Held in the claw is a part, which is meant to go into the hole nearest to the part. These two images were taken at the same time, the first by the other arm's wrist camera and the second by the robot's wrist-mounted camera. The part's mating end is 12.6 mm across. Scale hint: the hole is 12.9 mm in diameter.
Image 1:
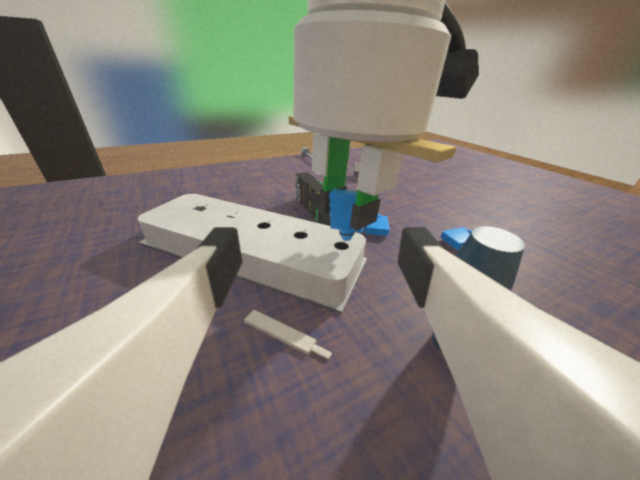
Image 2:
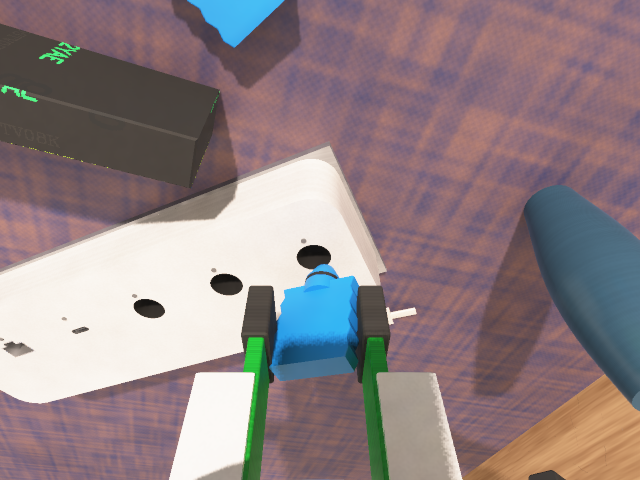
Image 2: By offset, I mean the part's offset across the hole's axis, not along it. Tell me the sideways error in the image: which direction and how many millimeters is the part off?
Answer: Right, 4 mm
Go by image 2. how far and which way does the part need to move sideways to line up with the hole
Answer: 4 mm left
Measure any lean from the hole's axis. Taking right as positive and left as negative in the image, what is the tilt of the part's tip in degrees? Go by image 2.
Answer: 7°
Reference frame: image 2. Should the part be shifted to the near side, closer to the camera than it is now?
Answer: No
